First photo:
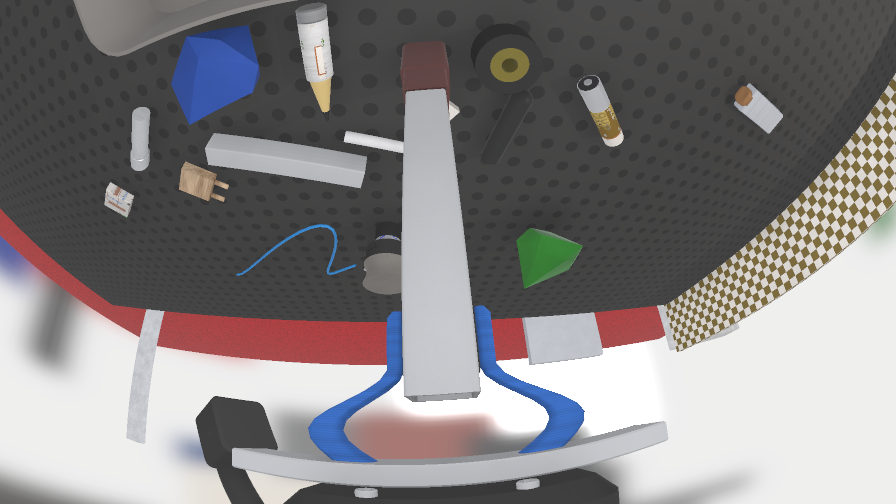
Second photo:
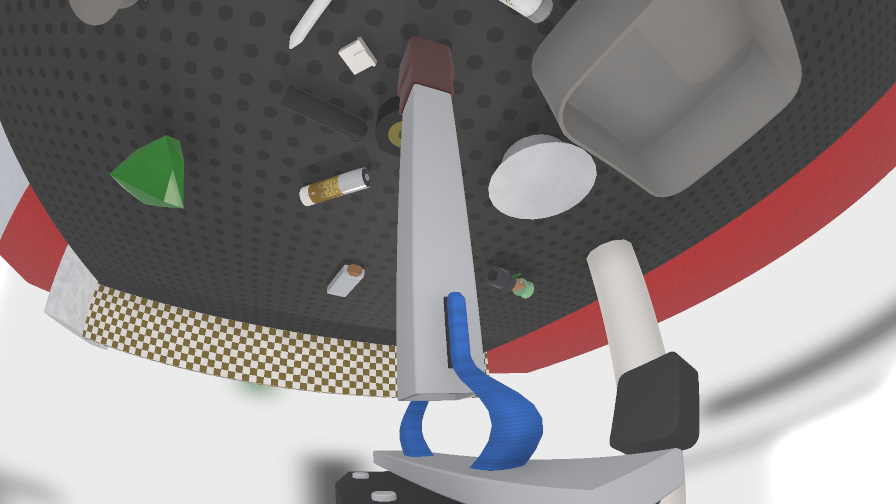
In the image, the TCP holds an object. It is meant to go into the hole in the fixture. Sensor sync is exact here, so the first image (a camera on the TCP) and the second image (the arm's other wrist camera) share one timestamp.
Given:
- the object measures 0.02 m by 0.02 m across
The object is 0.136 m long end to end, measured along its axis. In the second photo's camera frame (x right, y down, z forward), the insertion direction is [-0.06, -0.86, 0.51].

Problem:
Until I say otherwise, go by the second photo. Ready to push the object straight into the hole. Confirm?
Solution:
Yes. It's lined up and straight, so push it straight in.
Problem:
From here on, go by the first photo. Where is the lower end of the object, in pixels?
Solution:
(426, 106)
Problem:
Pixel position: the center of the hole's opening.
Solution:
(426, 104)
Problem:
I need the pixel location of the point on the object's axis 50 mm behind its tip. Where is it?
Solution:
(430, 172)
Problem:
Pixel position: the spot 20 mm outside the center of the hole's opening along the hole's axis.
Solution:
(427, 126)
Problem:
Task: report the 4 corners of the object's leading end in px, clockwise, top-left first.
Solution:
(405, 91), (445, 88), (446, 119), (409, 122)
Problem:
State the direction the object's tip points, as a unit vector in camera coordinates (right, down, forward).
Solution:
[-0.07, -0.86, 0.51]
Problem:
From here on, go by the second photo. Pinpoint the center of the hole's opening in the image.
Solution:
(426, 102)
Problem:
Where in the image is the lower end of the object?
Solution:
(426, 104)
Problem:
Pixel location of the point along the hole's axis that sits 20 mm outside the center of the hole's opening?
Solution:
(426, 124)
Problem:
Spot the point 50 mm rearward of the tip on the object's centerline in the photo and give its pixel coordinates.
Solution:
(428, 170)
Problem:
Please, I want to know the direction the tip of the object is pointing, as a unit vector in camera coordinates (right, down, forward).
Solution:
[-0.06, -0.86, 0.51]
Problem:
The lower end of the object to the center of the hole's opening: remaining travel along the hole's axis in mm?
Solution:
1 mm
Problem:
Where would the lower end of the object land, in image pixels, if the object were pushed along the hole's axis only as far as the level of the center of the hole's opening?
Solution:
(426, 102)
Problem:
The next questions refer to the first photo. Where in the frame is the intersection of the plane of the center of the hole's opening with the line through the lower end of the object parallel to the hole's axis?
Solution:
(426, 104)
